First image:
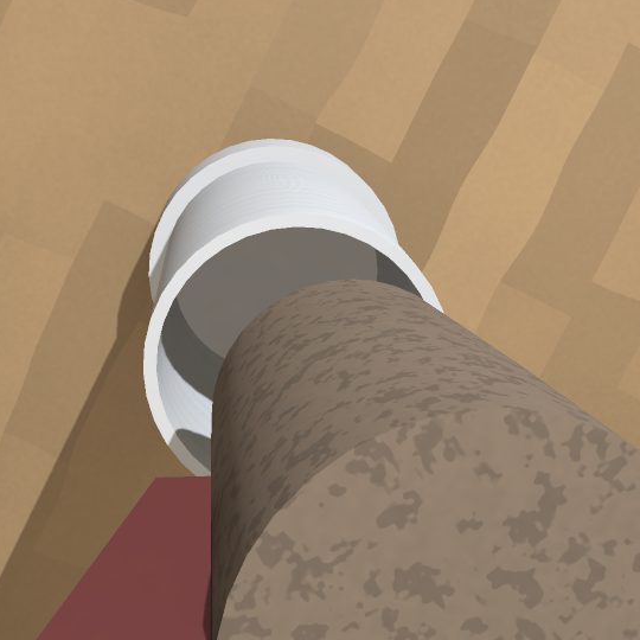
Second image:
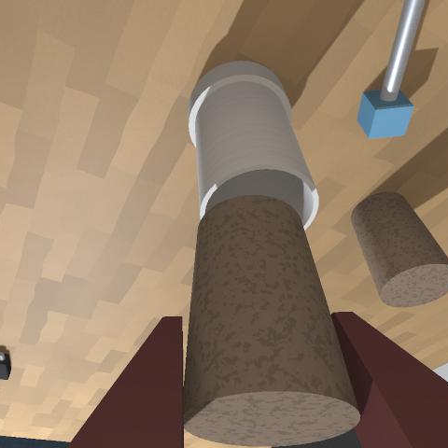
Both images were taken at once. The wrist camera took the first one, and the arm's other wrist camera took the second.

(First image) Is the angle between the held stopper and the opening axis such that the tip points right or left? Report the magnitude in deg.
3 deg left

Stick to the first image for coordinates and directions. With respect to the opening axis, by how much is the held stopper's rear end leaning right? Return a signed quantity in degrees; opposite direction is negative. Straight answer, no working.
3

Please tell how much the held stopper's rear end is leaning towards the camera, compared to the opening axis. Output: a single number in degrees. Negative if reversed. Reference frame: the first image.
0

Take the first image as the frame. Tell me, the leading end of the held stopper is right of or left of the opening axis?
right

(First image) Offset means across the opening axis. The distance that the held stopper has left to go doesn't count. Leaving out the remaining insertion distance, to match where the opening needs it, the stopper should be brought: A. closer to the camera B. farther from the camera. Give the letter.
A

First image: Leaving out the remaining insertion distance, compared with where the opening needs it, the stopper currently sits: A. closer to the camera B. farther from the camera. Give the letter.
B

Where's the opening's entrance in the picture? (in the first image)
x=298, y=365

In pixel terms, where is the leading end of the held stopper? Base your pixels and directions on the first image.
x=347, y=412

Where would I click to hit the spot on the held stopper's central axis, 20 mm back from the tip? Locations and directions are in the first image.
x=397, y=507

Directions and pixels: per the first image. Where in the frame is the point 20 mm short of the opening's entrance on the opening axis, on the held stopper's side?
x=317, y=446

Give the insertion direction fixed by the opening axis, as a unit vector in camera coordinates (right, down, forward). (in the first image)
[-0.04, -0.16, 0.99]

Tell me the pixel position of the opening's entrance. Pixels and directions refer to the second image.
x=258, y=212

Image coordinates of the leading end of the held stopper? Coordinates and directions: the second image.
x=249, y=233

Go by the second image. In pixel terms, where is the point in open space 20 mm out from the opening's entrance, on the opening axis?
x=273, y=278

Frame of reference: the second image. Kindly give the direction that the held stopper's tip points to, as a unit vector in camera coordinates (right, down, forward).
[0.01, -0.73, 0.69]

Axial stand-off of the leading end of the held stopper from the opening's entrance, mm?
8 mm

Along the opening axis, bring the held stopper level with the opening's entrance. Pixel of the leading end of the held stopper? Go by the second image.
x=244, y=208

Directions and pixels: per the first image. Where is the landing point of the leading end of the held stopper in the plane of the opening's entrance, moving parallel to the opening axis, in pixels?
x=337, y=381

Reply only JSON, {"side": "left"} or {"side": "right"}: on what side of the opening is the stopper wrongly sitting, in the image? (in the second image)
{"side": "left"}

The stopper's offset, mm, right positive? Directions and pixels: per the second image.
-3 mm
